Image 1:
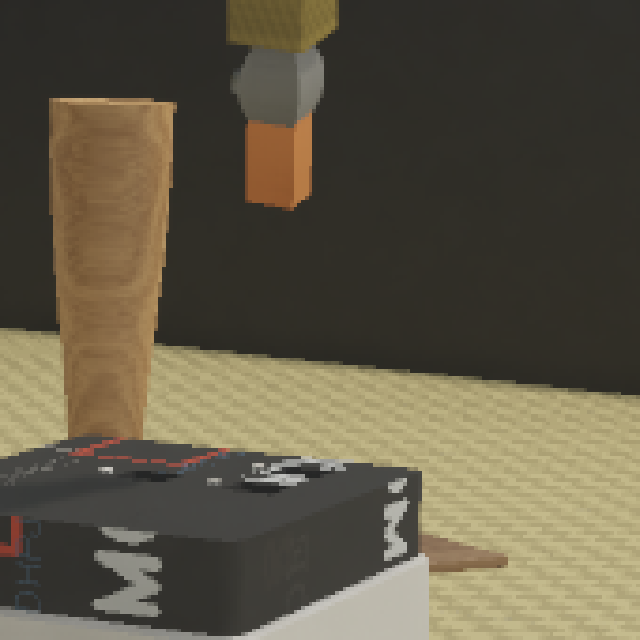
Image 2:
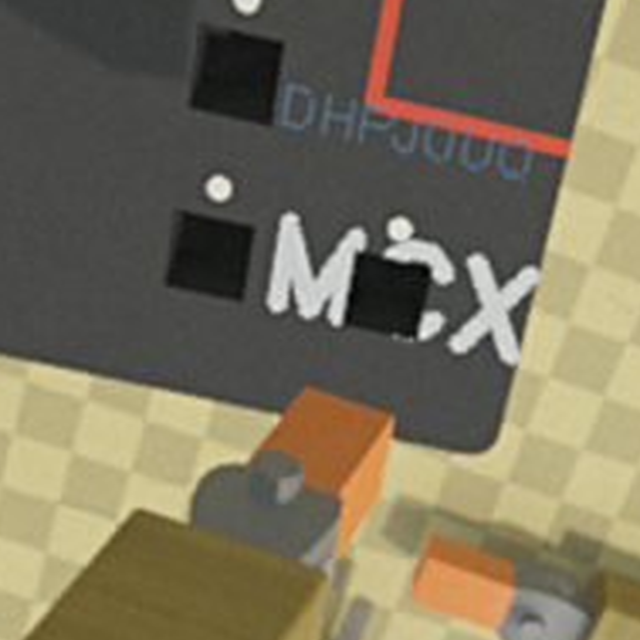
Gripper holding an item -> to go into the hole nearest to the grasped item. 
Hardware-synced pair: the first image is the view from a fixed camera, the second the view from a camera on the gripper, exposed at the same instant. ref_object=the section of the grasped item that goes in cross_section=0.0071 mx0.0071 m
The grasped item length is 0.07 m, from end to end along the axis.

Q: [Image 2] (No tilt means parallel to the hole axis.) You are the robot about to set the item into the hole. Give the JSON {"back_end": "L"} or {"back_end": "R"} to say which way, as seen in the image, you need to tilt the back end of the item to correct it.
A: {"back_end": "R"}
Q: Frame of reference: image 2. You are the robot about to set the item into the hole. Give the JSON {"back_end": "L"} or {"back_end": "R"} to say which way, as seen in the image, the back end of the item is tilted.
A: {"back_end": "L"}
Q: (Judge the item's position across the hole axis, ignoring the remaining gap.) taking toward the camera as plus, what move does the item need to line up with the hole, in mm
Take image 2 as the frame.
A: -4 mm
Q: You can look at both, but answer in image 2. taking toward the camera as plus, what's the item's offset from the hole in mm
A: +4 mm
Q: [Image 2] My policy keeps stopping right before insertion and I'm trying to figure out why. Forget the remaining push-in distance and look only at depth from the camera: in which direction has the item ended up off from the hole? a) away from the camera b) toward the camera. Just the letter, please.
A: b
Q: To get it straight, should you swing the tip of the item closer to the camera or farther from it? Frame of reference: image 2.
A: farther
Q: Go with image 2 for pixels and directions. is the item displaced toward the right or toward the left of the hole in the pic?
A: toward the left
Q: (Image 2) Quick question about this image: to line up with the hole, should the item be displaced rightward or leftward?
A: It should be displaced rightward.
